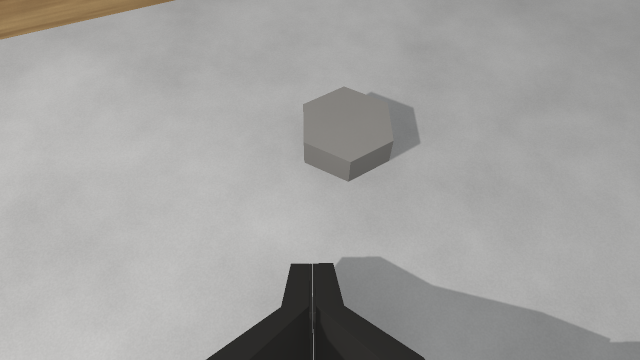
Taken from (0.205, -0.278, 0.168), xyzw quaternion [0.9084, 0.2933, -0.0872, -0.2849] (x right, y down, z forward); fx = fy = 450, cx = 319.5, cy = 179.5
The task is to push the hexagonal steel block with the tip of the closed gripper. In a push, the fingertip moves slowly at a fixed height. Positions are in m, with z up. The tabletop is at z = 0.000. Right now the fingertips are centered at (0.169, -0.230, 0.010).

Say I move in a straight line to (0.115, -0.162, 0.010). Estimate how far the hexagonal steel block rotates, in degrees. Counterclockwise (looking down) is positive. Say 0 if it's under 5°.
-44

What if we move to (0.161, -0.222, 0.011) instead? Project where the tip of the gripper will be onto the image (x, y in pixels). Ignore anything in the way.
(306, 259)

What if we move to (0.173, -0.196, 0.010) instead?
(369, 229)

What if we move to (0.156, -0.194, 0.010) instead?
(337, 204)
